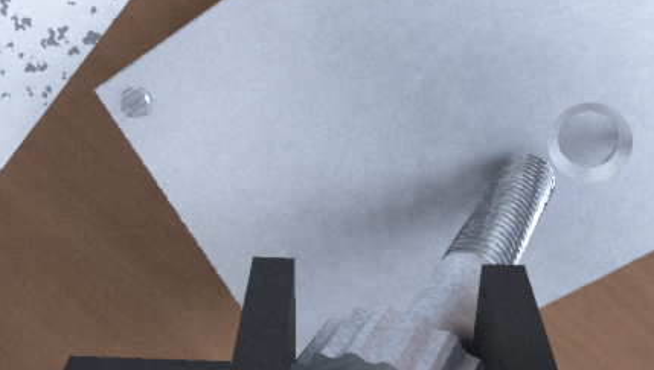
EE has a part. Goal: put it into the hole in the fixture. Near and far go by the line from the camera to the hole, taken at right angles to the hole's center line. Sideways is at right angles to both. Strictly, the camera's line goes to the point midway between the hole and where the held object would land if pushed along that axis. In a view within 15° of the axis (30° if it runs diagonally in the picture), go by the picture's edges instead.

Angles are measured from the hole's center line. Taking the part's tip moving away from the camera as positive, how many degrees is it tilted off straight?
-3°
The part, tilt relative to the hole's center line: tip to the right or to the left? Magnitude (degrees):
right, 19 degrees
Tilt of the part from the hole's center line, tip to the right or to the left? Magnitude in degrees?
right, 19 degrees
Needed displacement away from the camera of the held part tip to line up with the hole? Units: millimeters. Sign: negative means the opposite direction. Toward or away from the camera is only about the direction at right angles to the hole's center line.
-1.6
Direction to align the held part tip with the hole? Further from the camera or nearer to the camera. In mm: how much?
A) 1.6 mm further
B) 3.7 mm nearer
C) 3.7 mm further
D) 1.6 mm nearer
D
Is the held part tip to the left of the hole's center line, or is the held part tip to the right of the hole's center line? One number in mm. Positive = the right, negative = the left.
-9.6
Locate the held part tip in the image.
(528, 177)
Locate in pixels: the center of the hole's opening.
(589, 142)
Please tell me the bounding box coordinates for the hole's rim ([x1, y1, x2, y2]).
[559, 113, 620, 170]
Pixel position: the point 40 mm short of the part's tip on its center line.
(435, 338)
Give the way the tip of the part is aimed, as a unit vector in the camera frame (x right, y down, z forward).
[0.45, -0.34, 0.82]
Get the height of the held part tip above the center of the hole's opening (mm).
1.3 mm
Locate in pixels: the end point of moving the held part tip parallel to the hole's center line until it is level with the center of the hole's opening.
(527, 175)
